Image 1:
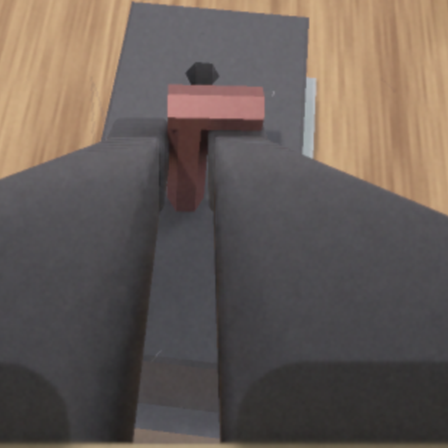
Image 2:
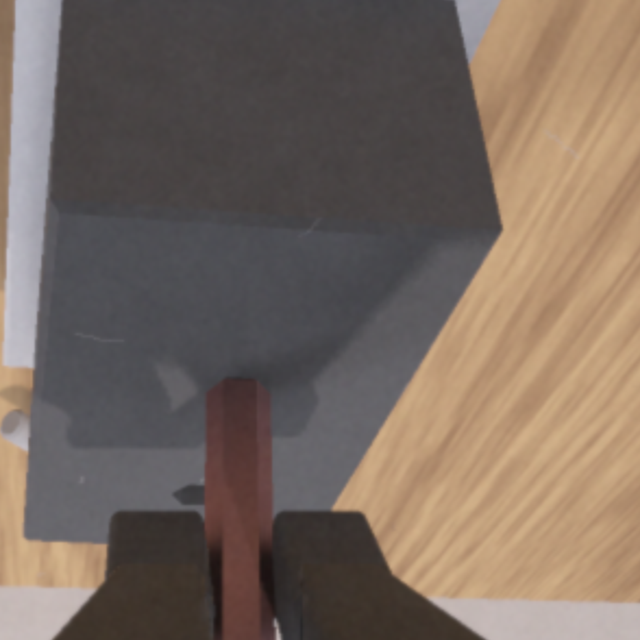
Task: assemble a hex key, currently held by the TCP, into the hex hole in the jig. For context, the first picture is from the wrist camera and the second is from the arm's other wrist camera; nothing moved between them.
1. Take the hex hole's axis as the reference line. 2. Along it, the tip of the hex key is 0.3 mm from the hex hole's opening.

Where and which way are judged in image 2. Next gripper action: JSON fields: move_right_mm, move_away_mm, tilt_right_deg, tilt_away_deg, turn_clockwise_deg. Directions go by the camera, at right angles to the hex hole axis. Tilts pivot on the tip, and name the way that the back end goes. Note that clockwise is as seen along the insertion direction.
{"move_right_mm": -4.7, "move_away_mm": 27.6, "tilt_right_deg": 2, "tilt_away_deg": 1, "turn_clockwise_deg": 7}
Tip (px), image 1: [185, 198]
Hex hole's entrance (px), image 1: [202, 74]
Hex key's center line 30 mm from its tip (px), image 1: [189, 110]
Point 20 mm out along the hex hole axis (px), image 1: [202, 10]
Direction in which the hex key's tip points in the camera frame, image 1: [-0.04, 0.57, 0.82]
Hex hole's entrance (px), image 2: [199, 495]
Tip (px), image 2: [238, 390]
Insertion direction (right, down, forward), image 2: [0.00, -0.81, 0.58]
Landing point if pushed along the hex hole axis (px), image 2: [238, 387]
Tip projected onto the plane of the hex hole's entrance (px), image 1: [185, 198]
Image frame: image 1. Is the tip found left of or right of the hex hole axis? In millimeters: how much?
Left, 3.6 mm
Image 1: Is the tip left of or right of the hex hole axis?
Left
